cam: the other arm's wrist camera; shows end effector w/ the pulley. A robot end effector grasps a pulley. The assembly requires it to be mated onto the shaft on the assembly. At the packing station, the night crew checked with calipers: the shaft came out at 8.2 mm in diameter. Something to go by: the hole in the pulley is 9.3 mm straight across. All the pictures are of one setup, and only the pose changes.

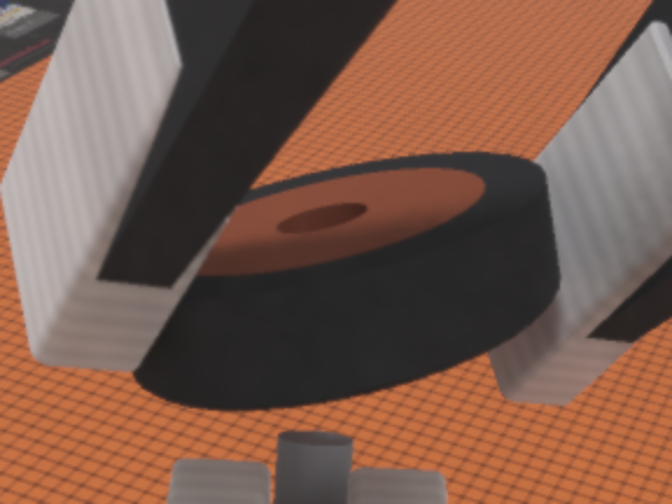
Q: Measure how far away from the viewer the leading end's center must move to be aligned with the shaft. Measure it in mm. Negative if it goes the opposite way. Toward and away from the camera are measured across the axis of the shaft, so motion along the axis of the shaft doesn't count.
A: 3.6
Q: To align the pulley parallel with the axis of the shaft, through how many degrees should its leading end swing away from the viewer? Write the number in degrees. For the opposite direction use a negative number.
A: -12
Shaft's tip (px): [315, 437]
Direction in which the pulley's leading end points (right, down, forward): [0.20, 0.85, 0.49]

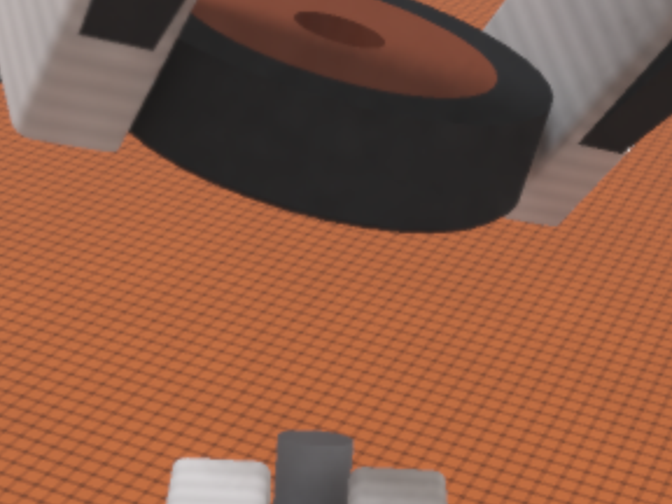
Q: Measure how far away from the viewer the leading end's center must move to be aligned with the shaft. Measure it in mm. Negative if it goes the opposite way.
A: -3.9
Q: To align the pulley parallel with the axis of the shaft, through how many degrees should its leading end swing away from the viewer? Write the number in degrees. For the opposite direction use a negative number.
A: -20
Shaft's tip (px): [315, 437]
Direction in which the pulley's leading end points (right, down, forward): [-0.27, 0.76, 0.59]

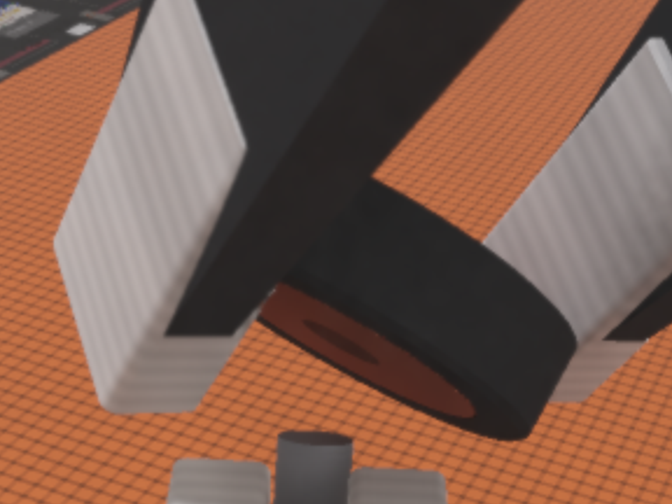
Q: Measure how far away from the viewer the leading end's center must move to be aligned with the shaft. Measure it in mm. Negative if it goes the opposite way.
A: 0.3
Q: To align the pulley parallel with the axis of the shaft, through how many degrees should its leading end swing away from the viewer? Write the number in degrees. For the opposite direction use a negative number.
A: 16
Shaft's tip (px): [315, 437]
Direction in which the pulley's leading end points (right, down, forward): [-0.48, 0.88, 0.00]

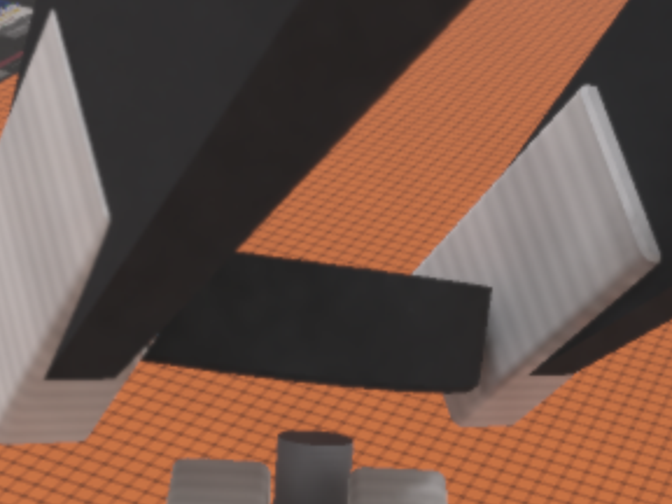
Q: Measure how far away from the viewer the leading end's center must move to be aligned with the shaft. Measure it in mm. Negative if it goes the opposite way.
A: -2.2
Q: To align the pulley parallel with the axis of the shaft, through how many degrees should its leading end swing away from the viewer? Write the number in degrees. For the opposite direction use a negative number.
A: 5
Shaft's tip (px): [315, 437]
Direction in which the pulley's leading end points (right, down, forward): [-0.12, 0.97, 0.22]

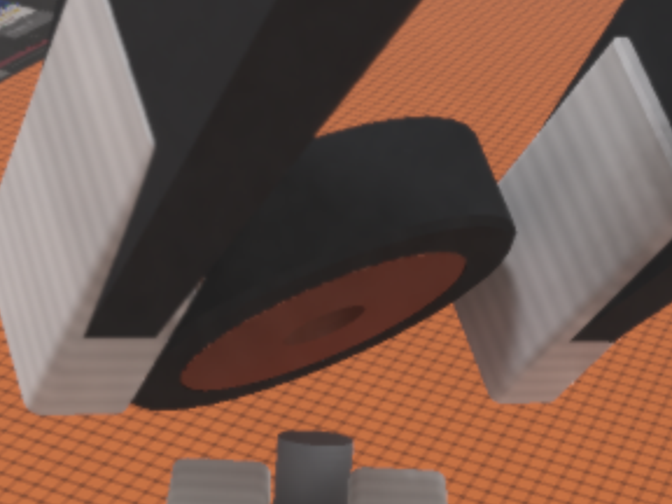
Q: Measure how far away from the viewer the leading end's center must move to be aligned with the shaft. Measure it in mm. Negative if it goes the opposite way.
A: 0.1
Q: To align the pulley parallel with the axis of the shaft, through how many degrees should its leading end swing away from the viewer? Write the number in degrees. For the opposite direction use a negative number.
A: 21
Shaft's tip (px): [315, 437]
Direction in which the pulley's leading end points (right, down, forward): [0.39, 0.92, -0.01]

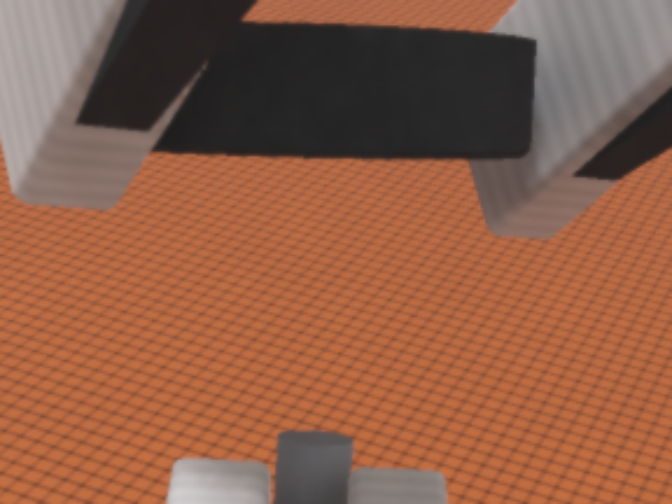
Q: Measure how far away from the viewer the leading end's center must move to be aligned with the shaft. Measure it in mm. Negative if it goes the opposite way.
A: -3.4
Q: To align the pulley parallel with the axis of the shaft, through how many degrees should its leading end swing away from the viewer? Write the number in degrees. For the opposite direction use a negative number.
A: -2
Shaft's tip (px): [315, 437]
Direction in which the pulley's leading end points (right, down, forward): [-0.02, 0.94, 0.35]

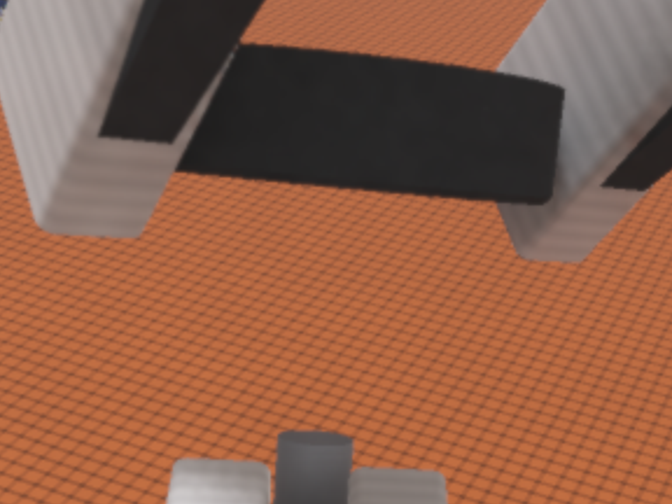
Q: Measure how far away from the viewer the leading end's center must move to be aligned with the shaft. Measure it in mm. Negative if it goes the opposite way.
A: 0.0
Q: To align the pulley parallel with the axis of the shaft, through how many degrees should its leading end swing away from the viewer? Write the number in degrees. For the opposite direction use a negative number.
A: 0
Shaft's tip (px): [315, 437]
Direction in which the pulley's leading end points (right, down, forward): [-0.09, 0.95, 0.31]

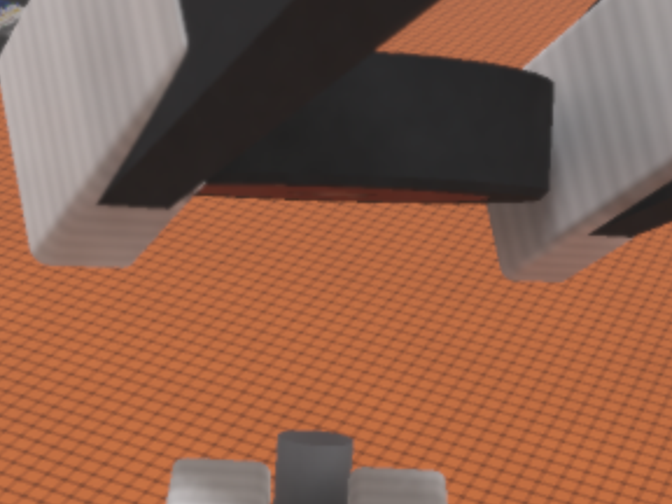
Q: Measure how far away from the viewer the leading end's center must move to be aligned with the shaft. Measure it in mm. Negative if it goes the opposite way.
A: -1.4
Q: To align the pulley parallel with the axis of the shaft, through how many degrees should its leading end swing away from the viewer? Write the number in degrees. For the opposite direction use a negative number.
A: 3
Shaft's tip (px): [315, 437]
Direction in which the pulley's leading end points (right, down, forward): [-0.03, 0.97, 0.25]
